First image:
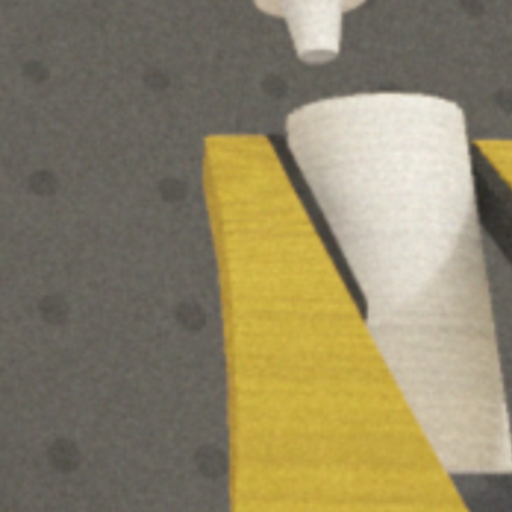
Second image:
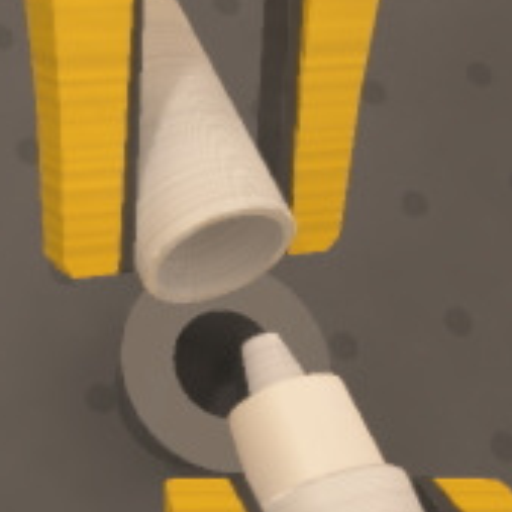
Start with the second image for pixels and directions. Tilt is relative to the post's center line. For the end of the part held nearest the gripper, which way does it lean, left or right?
left
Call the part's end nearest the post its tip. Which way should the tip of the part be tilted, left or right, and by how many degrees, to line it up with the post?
Left, 3 degrees
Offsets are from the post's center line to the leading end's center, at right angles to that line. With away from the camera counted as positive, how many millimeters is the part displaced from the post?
-6.1 mm
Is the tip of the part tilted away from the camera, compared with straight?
No
